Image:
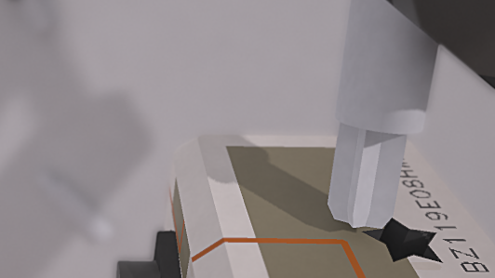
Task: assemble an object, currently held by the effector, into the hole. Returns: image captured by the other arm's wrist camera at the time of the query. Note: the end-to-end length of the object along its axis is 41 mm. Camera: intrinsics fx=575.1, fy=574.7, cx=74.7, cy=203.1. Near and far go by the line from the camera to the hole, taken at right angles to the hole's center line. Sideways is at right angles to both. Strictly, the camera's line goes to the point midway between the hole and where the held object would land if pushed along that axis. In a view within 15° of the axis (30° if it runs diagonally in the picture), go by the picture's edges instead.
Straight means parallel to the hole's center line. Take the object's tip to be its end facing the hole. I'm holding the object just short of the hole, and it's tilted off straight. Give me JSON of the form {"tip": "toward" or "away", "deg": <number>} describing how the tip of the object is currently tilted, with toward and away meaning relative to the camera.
{"tip": "toward", "deg": 17}
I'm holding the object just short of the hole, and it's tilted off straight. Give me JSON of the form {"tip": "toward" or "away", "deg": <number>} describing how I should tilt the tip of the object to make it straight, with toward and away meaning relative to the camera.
{"tip": "away", "deg": 17}
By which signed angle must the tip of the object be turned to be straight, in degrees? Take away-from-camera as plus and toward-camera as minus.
+17°
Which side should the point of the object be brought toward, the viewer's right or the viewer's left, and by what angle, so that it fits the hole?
The viewer's left, 11°
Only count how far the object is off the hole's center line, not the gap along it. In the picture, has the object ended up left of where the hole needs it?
Yes
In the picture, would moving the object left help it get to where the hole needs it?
No
